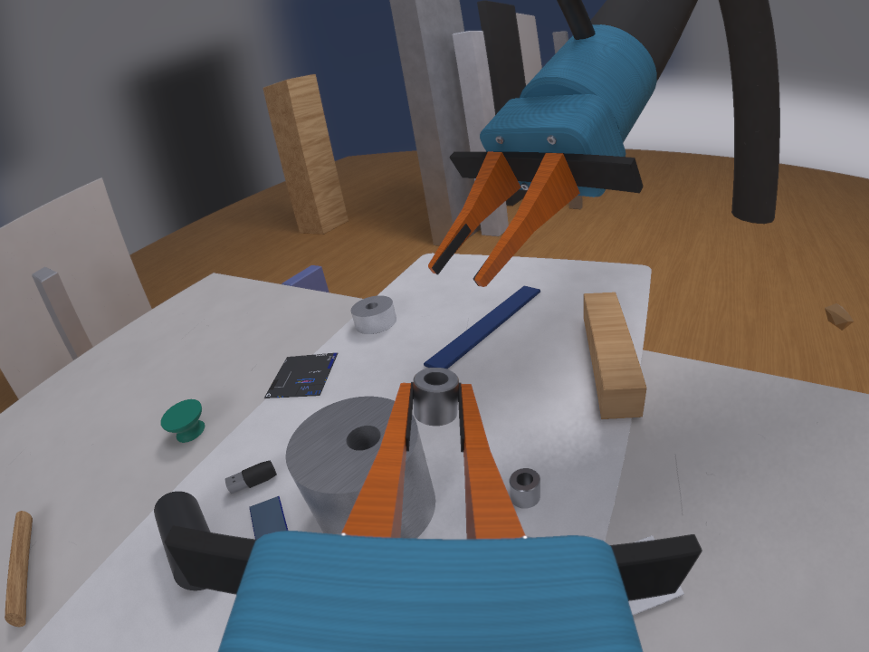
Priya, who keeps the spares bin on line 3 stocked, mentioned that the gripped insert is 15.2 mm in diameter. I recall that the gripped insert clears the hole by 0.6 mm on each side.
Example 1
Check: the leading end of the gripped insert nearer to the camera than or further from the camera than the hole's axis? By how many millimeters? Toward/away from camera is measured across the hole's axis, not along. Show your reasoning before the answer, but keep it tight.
Bottom at [435, 412], hole at [363, 437]
Gap along the axis ≈ 35.0 mm
Pushed straight in, it lands at [449, 477]
Its miss has a component of 61.7 px nearer to the camera
Scale that way ≈ 1.65 px/mm
Offset = 61.7 / 1.65 = 37.4 mm
=> Nearer, 37.4 mm

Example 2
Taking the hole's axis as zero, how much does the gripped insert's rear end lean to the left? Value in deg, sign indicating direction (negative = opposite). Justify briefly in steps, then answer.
Bottom at [435, 412]
10 mm back along its center line: [435, 388]
If it were straight, that would be at [430, 390]
The difference has a component of 5.5 px to the right
At about 2.95 px/mm, that's 5.5 / 2.95 = 1.9 mm
Its rear end leans asin(1.9 / 10) = 11° that way, so its bottom points to the left
=> -11
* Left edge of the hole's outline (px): [346, 442]
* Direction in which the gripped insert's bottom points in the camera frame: [-0.01, 0.90, 0.44]
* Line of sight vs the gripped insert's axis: 53°
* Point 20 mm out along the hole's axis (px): [351, 404]
